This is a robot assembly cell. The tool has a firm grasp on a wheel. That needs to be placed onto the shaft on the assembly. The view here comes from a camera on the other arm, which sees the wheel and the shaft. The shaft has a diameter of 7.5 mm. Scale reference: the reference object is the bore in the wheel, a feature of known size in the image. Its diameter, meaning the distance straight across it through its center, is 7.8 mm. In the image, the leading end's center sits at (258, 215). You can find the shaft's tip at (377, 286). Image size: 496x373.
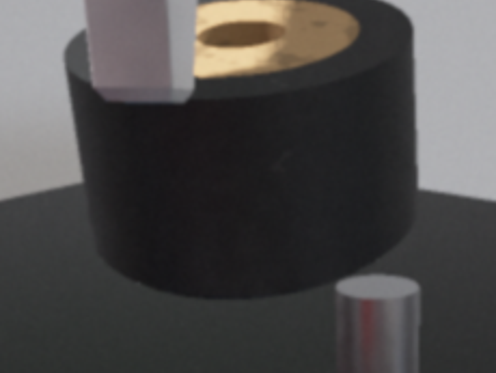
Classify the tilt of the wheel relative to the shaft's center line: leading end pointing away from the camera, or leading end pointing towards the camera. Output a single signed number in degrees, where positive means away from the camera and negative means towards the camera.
16
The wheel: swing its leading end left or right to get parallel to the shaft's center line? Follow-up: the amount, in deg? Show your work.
Leading end at (258, 215)
10 mm back along its center line: (249, 117)
If it were straight, that would be at (257, 109)
The difference has a component of 6.3 px left
At about 10.93 px/mm, that's 6.3 / 10.93 = 0.6 mm
Its tail end leans asin(0.6 / 10) = 3° that way, so its leading end points right
Answer: 3° left
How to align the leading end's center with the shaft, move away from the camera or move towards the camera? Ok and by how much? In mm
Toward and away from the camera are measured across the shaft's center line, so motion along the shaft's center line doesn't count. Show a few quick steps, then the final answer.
Leading end at (258, 215), shaft at (377, 286)
Gap along the axis ≈ 5.5 mm
Pushed straight on, it lands at (258, 272)
Its miss has a component of 16.0 px away from the camera
Scale that way ≈ 3.02 px/mm
Offset = 16.0 / 3.02 = 5.3 mm
Answer: 5.3 mm towards
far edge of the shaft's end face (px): (375, 275)
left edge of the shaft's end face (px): (335, 287)
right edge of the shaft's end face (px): (418, 285)
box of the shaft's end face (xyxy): [336, 275, 418, 298]
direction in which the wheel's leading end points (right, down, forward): [0.04, 0.93, 0.36]
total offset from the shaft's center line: 12.2 mm
